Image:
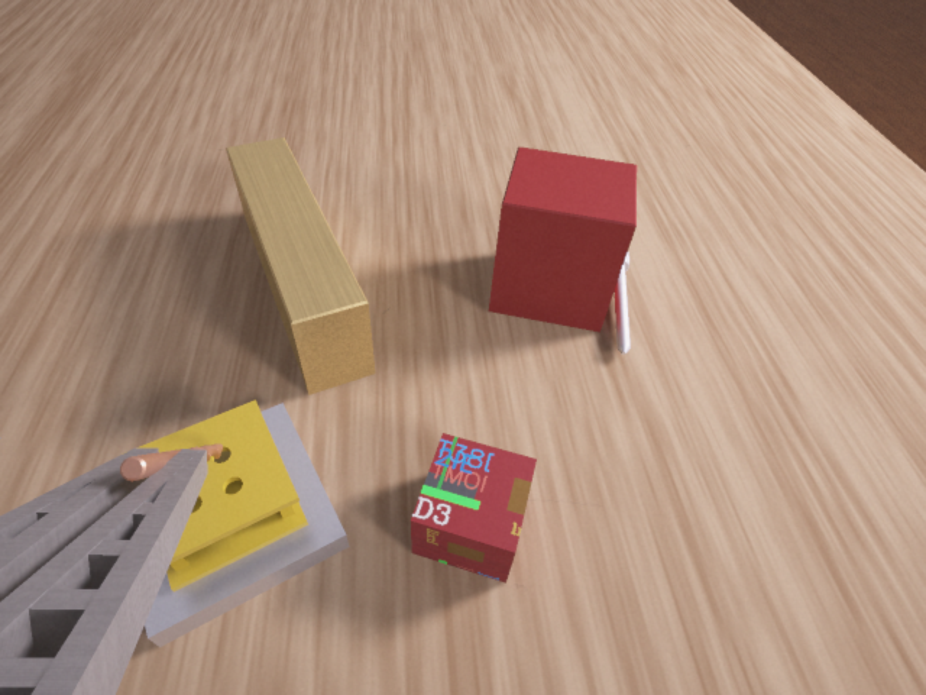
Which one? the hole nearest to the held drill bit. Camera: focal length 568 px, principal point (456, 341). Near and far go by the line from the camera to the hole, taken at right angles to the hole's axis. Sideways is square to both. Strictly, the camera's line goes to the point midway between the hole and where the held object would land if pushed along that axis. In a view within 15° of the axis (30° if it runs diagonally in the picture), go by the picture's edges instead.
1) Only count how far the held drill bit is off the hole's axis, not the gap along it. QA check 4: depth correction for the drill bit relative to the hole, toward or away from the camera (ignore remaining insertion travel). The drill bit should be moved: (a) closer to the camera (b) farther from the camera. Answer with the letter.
b
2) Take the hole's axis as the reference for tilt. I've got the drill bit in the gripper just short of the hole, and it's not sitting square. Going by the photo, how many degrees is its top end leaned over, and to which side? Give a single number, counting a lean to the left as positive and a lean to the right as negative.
12°
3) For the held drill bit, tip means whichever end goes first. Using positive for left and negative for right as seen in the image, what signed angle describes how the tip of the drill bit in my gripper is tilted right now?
-12°
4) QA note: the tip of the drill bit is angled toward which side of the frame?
Right
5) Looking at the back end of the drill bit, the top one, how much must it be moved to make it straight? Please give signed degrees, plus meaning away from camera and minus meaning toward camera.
+32°
